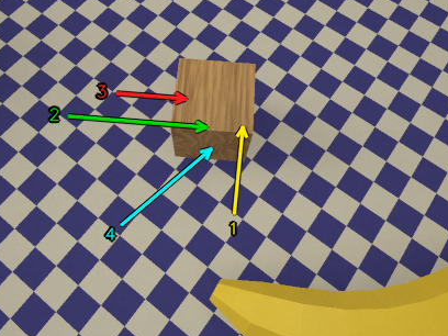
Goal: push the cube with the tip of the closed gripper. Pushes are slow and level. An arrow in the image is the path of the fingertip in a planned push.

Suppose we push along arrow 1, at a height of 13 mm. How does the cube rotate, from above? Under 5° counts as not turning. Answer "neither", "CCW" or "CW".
CCW
